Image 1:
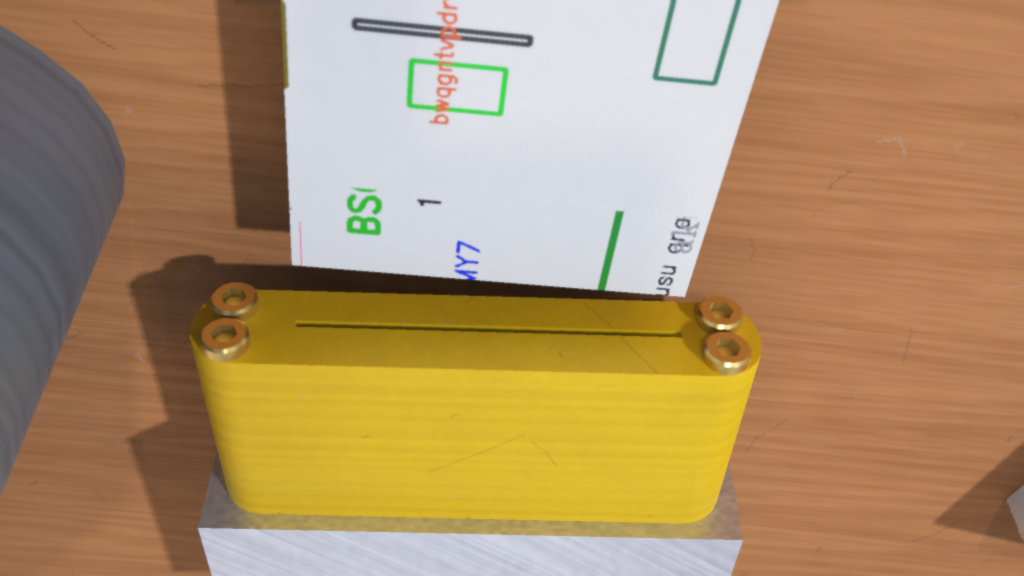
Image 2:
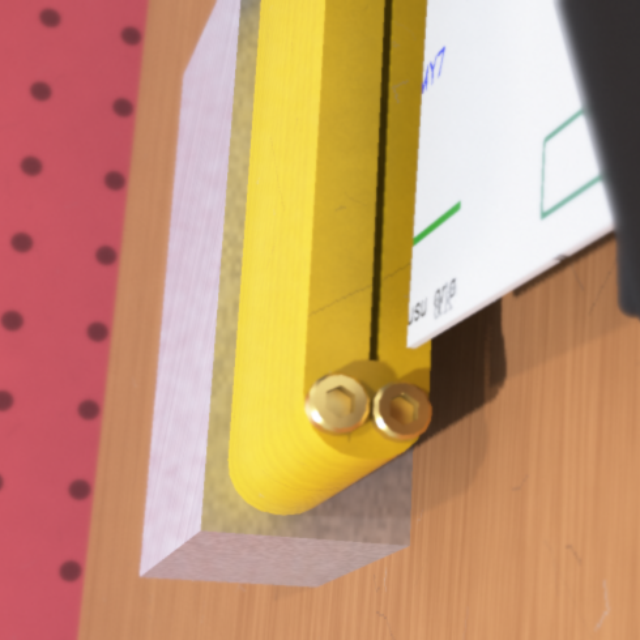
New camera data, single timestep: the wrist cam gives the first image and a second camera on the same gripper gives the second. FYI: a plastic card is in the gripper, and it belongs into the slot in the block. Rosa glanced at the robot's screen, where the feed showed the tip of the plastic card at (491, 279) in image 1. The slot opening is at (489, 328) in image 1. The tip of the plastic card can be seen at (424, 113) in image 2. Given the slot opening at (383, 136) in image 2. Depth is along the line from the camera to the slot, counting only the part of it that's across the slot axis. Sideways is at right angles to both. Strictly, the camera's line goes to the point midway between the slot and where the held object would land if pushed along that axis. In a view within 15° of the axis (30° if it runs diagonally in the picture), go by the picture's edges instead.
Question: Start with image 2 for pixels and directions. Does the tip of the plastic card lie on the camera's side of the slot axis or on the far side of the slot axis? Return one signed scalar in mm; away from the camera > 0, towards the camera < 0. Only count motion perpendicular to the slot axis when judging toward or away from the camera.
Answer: 1.2
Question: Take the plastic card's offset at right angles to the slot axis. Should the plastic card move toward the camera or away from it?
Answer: toward
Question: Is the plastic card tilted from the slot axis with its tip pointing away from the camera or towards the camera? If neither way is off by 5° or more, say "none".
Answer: none
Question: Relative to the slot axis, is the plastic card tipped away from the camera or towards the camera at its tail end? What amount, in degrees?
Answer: towards, 4°
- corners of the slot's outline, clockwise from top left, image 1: (304, 320), (673, 330), (674, 337), (302, 326)
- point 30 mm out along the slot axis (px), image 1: (496, 158)
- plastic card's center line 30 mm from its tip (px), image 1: (516, 97)
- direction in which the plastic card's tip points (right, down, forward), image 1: [-0.11, 0.71, 0.70]
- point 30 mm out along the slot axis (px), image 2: (482, 13)
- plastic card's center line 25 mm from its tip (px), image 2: (512, 23)
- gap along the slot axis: 7.4 mm
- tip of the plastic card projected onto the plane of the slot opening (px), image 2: (402, 139)
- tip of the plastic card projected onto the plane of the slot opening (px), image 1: (489, 317)
